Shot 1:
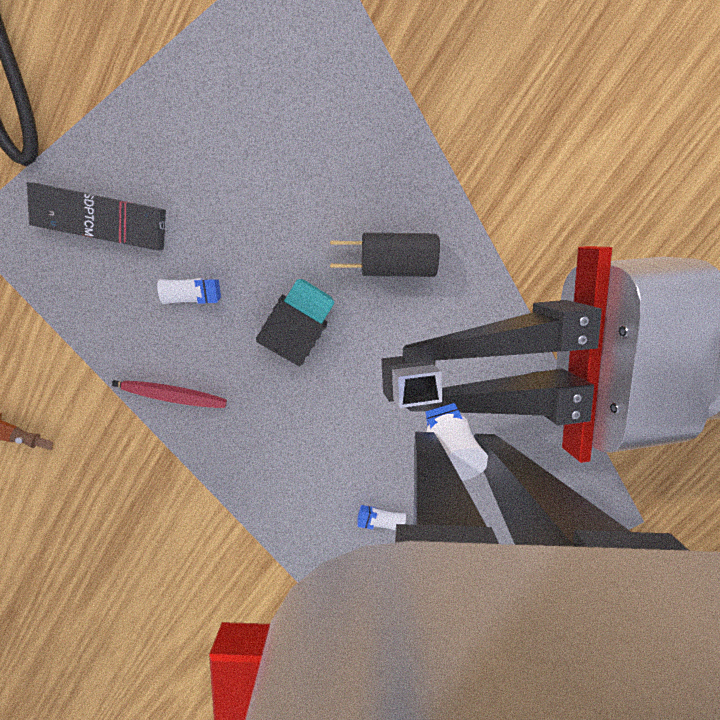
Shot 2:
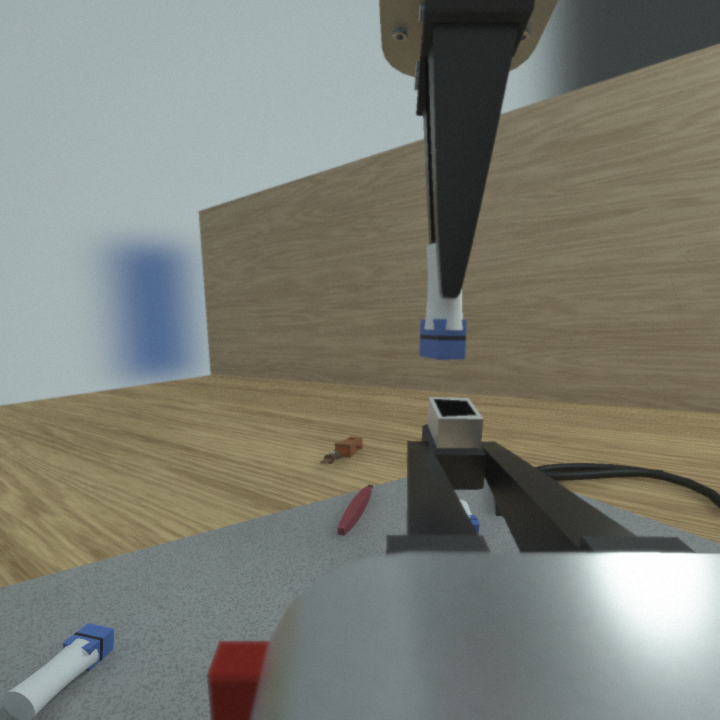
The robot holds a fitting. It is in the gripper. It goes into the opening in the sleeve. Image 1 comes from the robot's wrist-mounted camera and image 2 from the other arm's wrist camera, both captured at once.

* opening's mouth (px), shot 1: (420, 389)
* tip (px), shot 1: (442, 417)
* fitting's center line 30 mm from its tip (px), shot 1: (461, 458)
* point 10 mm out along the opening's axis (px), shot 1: (428, 398)
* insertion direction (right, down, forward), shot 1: [-0.19, -0.28, 0.94]
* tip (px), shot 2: (442, 358)
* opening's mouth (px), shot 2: (454, 407)
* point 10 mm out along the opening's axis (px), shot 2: (456, 377)
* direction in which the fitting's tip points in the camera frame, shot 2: [-0.02, 1.00, 0.08]
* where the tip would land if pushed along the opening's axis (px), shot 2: (439, 410)
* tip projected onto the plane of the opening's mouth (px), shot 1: (427, 401)
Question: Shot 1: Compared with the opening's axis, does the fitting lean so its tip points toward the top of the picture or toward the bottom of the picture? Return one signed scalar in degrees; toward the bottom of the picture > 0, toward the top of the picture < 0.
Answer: -0.4
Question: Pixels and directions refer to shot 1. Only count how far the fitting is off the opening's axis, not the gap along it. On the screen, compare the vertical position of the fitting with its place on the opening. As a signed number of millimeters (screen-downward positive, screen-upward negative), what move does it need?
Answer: -5.2 mm
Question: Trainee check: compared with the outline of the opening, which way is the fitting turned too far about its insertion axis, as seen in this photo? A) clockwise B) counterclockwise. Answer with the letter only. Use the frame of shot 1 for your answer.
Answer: B
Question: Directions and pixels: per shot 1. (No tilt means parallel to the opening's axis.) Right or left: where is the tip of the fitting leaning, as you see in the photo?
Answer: right
